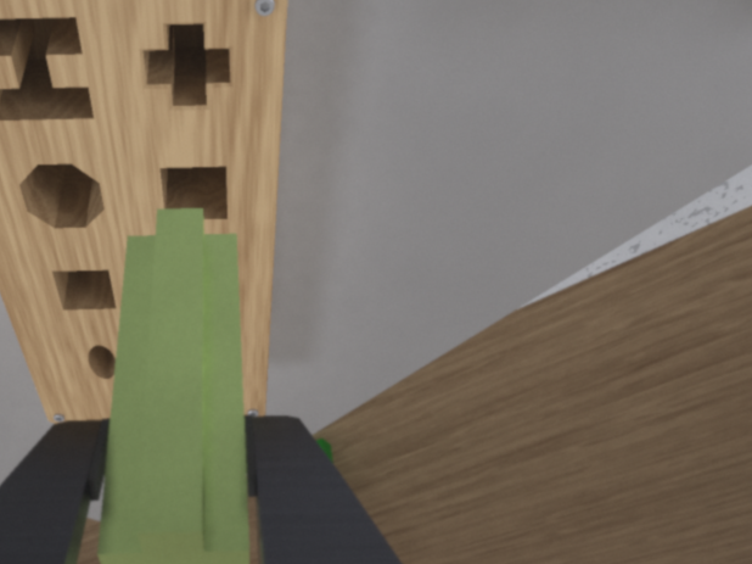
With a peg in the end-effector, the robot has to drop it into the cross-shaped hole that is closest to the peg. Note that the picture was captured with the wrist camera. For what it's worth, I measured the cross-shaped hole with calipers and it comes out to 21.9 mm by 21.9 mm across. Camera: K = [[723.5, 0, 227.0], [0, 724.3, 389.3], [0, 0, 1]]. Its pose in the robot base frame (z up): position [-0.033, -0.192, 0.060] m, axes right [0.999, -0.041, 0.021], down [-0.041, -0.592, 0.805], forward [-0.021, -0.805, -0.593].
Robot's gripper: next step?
It's lined up and straight, so guide it straight in.
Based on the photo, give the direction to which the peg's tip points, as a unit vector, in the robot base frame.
[0.00, -0.01, -1.00]
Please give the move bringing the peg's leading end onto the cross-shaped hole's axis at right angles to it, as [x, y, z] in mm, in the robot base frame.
[0.0, -0.1, 0.0]
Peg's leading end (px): [183, 251]
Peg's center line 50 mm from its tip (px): [178, 467]
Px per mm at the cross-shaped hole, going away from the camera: 3.7
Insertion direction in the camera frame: [-0.02, -0.80, 0.59]
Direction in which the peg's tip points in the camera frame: [-0.02, -0.80, 0.60]
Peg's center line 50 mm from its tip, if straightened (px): [178, 468]
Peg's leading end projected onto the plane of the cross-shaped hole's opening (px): [187, 68]
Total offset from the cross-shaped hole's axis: 0.1 mm
